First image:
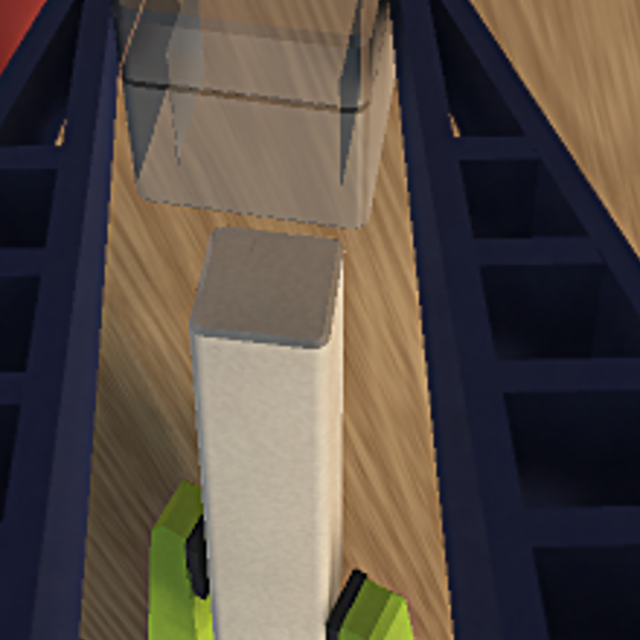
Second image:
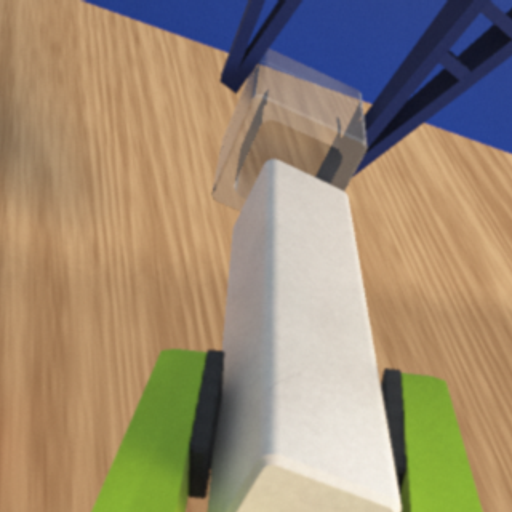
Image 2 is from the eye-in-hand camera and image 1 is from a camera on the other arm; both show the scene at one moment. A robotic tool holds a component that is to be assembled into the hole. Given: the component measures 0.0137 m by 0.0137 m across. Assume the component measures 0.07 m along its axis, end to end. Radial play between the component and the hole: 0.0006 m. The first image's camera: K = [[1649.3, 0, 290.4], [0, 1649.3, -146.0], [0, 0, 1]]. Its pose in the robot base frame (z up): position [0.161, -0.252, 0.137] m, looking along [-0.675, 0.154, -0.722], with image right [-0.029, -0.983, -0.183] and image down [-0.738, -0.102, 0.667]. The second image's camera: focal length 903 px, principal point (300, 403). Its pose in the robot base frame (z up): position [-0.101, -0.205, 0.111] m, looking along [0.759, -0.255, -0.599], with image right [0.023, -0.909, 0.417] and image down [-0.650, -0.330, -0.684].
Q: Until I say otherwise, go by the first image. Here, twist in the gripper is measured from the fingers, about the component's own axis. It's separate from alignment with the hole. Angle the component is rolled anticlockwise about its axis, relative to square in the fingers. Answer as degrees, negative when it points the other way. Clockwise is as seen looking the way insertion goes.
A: -20.6
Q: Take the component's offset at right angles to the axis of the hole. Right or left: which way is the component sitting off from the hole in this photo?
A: left
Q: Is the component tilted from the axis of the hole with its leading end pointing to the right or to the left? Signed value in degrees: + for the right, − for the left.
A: 0.9
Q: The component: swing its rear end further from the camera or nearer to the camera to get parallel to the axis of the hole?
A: Further
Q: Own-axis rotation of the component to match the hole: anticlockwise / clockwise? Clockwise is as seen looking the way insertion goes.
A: Anticlockwise
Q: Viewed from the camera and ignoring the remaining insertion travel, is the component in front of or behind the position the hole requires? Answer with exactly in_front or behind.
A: in_front
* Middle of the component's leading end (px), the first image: (268, 281)
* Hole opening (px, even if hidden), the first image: (271, 125)
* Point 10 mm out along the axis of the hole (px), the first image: (274, 193)
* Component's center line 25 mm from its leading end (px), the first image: (273, 432)
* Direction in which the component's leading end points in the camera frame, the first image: [-0.01, -0.80, -0.59]
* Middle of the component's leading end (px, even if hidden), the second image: (290, 213)
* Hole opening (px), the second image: (287, 172)
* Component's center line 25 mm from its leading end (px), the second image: (292, 292)
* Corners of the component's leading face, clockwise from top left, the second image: (270, 159), (345, 195), (308, 263), (235, 230)
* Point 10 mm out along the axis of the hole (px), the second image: (286, 199)
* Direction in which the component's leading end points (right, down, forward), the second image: [-0.02, -0.58, 0.82]
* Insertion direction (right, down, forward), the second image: [0.01, -0.63, 0.77]
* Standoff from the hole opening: 20.2 mm
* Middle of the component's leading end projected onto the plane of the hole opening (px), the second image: (292, 156)
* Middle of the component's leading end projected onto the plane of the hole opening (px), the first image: (260, 150)
